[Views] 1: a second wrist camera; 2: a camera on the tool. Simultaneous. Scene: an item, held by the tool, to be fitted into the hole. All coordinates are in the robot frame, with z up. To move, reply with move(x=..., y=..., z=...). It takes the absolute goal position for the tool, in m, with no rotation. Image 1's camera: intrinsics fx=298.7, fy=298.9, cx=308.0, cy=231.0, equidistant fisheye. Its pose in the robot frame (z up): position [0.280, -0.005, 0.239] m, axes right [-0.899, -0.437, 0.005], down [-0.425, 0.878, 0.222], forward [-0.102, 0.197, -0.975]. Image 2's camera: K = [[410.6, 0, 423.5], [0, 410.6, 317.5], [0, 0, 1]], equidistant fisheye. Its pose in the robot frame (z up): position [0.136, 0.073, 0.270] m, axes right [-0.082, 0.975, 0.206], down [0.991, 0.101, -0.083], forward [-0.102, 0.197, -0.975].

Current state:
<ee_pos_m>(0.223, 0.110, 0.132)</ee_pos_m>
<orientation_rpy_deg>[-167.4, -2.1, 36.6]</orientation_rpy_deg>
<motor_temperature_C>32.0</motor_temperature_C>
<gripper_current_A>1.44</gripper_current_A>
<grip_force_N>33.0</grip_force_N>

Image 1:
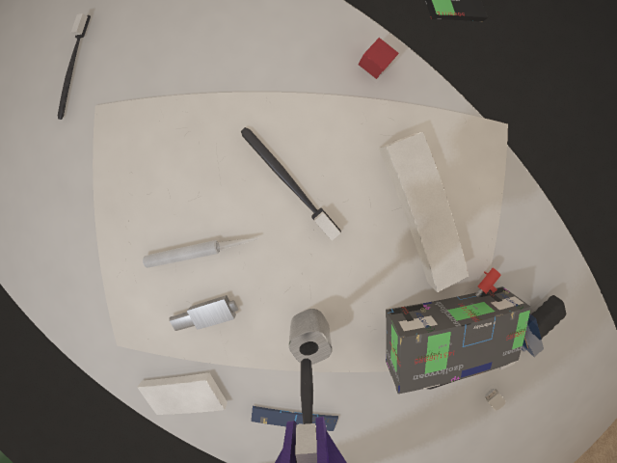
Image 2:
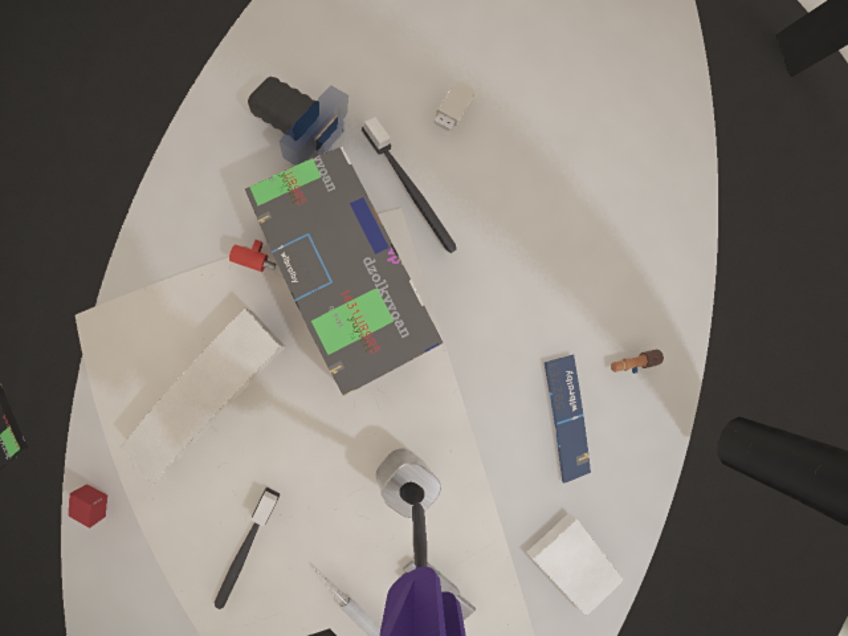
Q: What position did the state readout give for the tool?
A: (0.223, 0.110, 0.132)

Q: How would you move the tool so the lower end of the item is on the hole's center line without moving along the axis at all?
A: move(x=0.221, y=0.109, z=0.132)
